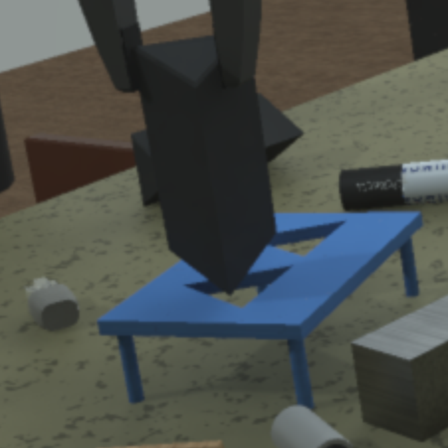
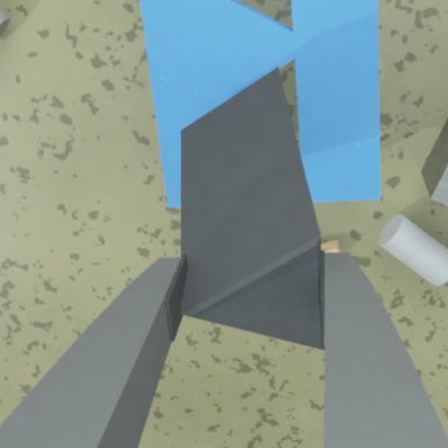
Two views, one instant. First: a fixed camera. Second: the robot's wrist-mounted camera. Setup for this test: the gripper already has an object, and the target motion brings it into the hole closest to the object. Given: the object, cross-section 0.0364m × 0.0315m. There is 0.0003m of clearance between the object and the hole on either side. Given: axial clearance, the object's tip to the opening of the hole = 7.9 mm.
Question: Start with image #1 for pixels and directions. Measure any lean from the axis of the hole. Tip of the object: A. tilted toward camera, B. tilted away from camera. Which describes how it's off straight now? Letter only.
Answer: B
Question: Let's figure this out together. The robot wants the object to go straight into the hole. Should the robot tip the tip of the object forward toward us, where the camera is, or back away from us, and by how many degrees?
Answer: Forward toward us, 17 degrees.
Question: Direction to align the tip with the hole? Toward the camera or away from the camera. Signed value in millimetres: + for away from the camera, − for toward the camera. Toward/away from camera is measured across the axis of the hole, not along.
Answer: -3.7
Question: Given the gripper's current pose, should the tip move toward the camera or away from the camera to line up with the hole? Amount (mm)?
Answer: toward, 3.7 mm
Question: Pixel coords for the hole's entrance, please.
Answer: (239, 285)
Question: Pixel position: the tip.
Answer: (225, 261)
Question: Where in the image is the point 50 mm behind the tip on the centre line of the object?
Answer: (204, 132)
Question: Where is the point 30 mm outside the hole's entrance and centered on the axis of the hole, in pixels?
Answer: (225, 199)
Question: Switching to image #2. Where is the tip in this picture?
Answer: (248, 120)
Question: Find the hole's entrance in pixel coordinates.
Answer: (264, 117)
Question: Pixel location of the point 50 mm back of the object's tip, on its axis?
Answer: (263, 222)
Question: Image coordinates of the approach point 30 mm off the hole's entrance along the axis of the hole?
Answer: (256, 148)
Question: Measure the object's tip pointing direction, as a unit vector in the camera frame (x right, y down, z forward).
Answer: [-0.11, -0.58, 0.81]
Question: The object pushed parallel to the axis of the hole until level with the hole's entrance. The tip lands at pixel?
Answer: (250, 113)
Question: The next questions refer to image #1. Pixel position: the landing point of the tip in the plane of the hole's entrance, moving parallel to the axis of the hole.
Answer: (229, 283)
